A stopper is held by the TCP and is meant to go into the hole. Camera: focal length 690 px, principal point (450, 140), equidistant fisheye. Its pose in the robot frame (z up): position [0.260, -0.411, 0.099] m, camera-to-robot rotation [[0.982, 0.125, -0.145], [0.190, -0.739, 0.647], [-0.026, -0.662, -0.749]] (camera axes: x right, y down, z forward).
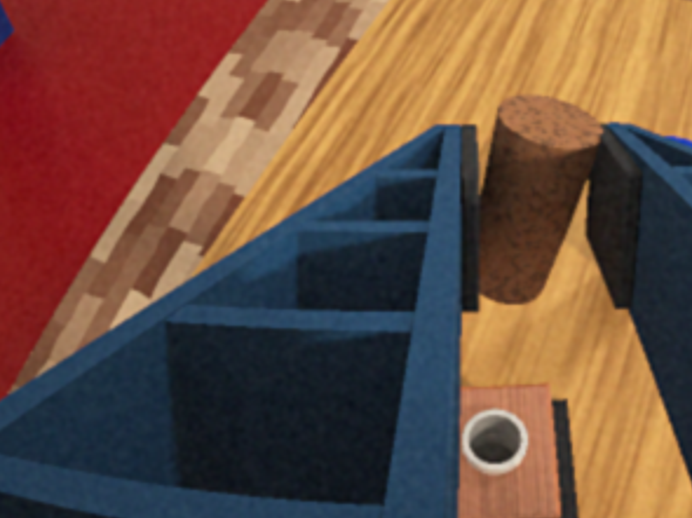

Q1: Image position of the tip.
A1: (505, 277)
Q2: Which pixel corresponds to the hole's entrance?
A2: (494, 439)
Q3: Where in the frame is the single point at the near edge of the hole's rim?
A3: (492, 464)
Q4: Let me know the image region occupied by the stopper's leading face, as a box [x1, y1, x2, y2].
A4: [466, 251, 544, 305]
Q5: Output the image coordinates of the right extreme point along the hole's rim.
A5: (521, 441)
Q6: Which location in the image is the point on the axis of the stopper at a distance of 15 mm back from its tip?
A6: (529, 196)
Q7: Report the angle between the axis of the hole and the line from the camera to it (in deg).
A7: 16.7
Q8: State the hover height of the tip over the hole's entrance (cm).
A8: 9.0
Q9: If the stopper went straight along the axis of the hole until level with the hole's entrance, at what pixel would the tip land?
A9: (490, 444)
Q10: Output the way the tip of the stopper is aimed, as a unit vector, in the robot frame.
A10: [-0.14, -0.34, -0.93]
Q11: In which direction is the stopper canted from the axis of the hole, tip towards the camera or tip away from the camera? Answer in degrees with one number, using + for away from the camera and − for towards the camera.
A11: -19.7
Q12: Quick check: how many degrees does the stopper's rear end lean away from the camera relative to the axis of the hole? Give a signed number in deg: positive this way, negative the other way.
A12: 19.7
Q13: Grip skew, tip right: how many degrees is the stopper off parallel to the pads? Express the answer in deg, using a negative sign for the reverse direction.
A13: -11.2
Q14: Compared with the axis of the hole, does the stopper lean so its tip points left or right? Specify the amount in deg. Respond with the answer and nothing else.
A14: 9.1 deg left
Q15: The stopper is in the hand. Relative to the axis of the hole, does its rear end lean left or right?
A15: Right
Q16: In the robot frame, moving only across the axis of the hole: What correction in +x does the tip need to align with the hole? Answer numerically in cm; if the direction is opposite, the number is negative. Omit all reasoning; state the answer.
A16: 0.1
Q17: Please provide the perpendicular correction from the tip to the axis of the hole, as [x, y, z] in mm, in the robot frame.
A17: [0.8, 1.7, 0.0]
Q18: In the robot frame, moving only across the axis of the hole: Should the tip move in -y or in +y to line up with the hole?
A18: +y
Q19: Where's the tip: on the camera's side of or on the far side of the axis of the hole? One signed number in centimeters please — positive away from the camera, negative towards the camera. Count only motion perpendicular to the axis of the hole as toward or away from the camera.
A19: -0.2
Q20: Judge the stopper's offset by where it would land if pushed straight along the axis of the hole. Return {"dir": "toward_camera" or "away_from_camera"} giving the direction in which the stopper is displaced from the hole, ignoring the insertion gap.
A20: {"dir": "toward_camera"}
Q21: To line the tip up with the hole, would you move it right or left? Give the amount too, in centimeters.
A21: 0.1 cm right
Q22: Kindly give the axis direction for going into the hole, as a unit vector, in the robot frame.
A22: [0.00, 0.00, -1.00]
